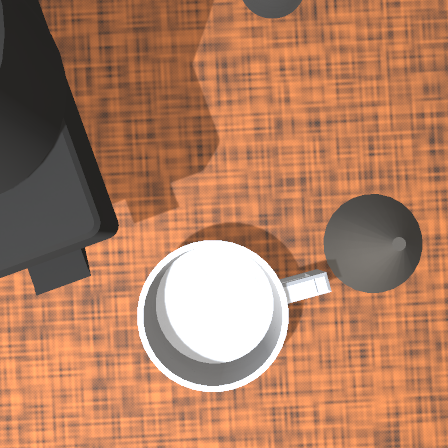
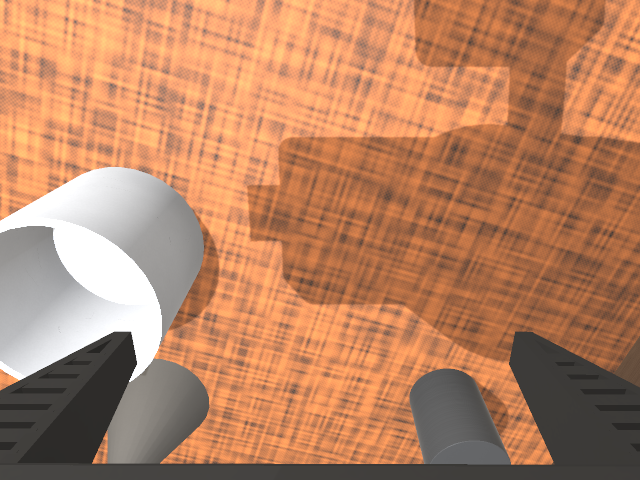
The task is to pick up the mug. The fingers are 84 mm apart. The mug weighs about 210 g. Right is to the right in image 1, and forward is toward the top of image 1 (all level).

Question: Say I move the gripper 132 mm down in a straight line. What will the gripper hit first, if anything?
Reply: Nothing
